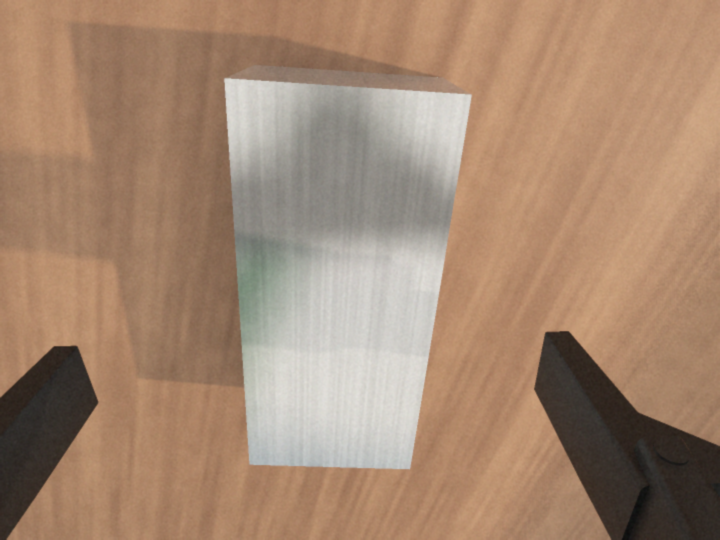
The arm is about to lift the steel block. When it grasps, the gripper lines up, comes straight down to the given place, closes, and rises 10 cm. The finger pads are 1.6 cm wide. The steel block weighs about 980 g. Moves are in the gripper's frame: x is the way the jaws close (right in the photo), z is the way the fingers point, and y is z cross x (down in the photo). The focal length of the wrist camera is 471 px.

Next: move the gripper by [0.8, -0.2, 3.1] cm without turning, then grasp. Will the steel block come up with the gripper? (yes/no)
yes

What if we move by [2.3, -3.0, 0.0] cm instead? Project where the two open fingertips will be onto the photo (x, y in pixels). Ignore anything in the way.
[166, 246] and [686, 231]

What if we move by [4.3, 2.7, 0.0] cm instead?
[294, 456] and [693, 444]

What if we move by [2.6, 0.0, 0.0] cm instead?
[205, 372] and [655, 358]
